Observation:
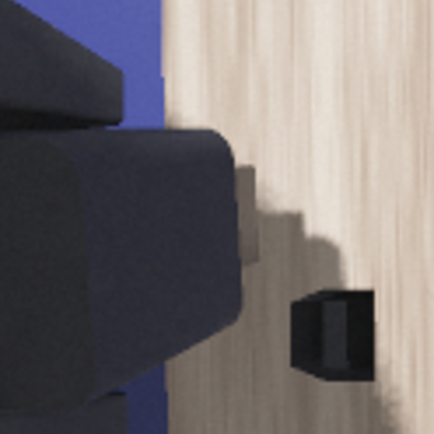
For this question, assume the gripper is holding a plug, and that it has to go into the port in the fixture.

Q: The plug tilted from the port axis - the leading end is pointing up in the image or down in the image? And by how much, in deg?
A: Up, 8°

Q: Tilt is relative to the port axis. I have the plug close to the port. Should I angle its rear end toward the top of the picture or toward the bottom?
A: Top

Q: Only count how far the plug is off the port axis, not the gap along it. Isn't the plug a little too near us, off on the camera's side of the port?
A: No

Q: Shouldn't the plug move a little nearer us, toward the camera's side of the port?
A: Yes

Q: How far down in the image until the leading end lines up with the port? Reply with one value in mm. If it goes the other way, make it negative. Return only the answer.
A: 11

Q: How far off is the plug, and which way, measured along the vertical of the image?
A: 11 mm toward the top

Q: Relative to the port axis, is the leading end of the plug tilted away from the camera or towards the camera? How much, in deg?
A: Away, 1°
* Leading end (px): [214, 212]
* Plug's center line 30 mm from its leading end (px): [13, 266]
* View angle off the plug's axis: 22°
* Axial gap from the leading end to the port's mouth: 10 mm
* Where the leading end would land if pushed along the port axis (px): [260, 217]
